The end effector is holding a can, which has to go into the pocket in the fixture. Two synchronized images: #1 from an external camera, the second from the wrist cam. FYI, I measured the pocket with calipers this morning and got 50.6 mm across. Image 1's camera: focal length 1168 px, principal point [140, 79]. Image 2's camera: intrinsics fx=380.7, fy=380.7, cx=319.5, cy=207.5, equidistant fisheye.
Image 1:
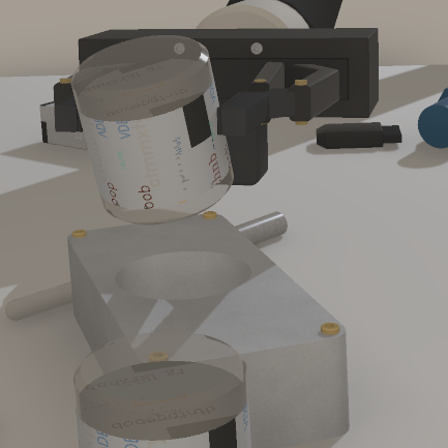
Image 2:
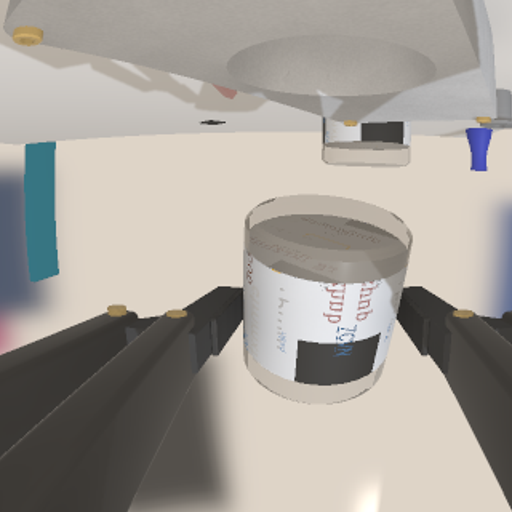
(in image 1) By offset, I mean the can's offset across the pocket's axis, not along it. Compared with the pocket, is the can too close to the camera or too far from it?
Too close
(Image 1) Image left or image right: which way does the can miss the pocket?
Image left
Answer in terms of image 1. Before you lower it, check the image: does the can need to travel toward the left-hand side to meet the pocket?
No
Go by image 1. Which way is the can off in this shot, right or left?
It's off to the left.
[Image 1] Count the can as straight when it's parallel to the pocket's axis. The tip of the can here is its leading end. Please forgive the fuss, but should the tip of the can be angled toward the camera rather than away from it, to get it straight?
Yes
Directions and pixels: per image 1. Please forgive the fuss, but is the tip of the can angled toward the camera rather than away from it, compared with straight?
No
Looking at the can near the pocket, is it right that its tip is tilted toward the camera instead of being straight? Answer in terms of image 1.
No
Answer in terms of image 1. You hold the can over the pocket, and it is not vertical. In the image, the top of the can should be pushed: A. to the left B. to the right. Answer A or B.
B
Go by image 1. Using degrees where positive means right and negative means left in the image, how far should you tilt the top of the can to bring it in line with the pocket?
8°
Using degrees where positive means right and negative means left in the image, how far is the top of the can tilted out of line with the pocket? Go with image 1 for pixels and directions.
-8°
